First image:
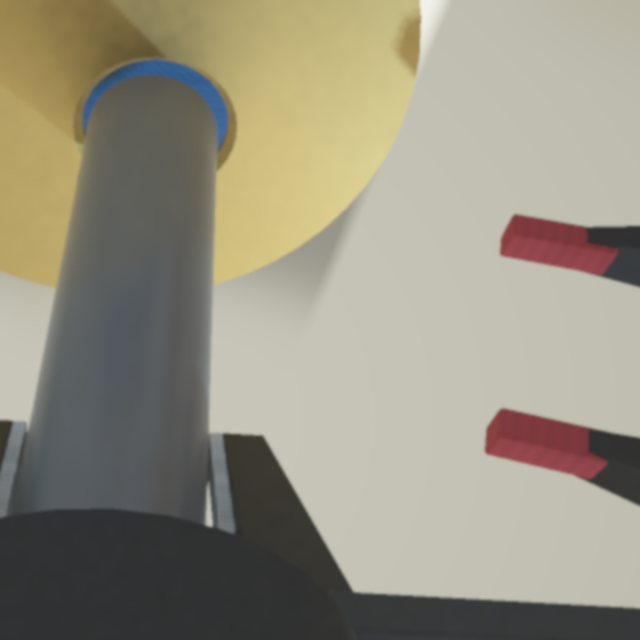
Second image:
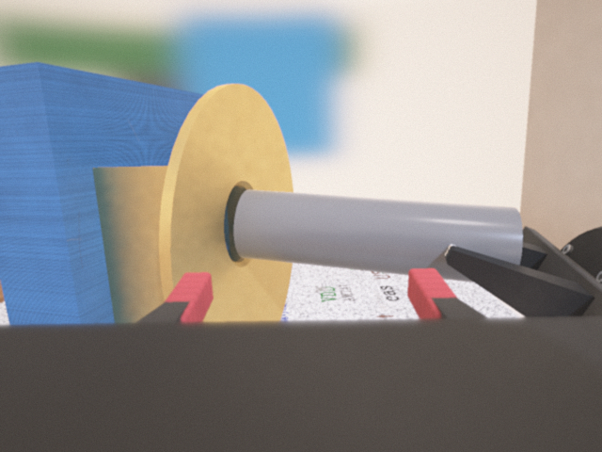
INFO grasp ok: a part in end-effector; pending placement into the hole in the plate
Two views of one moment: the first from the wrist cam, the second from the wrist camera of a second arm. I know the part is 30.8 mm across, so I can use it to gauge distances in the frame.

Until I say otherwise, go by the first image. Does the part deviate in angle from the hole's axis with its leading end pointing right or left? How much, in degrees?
2 degrees right

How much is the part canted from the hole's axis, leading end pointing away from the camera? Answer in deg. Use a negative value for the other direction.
4

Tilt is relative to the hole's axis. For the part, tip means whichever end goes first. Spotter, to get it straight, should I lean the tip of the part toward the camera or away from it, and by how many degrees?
Toward the camera, 4°
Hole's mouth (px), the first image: [154, 132]
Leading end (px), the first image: [152, 136]
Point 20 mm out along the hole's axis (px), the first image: [152, 192]
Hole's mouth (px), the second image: [243, 223]
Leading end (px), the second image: [247, 223]
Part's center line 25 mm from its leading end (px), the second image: [301, 228]
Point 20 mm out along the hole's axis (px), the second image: [286, 225]
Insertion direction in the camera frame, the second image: [-0.96, -0.02, 0.28]
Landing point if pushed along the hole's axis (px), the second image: [244, 223]
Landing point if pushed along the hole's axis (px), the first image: [152, 132]

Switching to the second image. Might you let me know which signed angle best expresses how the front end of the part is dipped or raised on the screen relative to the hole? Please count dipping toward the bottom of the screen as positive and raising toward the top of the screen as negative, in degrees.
-3°

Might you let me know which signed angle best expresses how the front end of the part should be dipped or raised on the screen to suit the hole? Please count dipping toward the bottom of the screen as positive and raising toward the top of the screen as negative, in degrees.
+3°
